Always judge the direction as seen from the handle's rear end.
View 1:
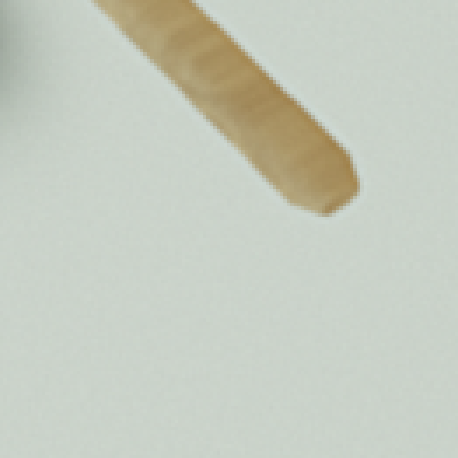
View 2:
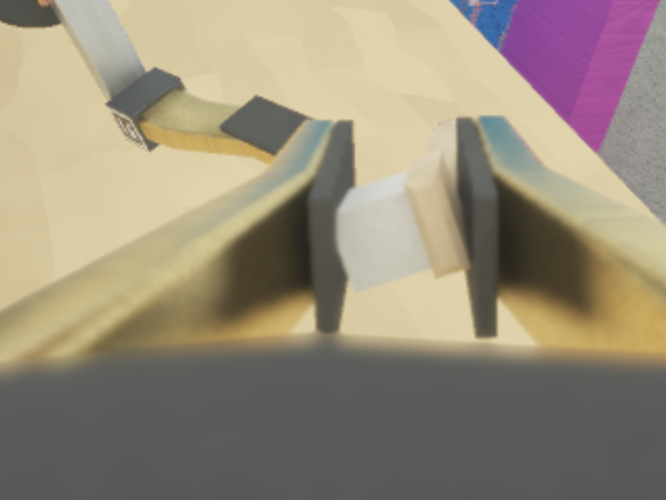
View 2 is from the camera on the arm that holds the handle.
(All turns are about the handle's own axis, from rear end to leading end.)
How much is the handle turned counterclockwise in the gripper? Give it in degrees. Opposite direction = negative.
18
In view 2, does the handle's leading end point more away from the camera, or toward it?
Away
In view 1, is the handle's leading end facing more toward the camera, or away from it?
Toward
